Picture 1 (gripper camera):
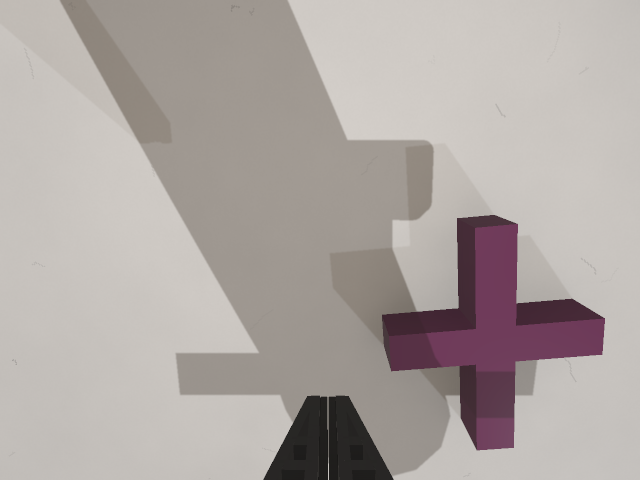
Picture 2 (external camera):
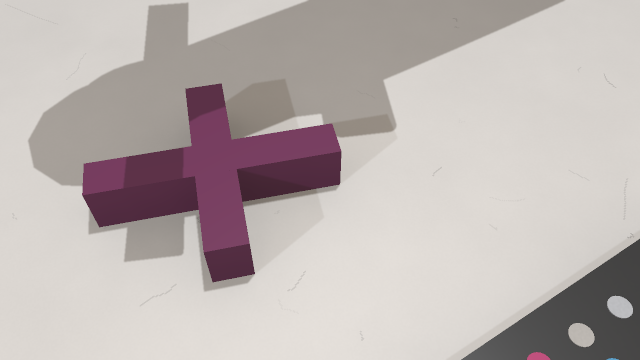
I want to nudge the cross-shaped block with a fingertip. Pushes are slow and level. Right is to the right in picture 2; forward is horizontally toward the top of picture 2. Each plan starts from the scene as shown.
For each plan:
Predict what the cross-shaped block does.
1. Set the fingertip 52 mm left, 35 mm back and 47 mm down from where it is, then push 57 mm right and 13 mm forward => It slides, and turns clockwise by about 20° (seen from above).
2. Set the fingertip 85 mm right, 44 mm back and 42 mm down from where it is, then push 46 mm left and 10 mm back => It slides along with almost no turn.
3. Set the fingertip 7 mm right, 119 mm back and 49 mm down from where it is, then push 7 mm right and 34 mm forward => It slides, and turns counterclockwise by about 10° (seen from above).
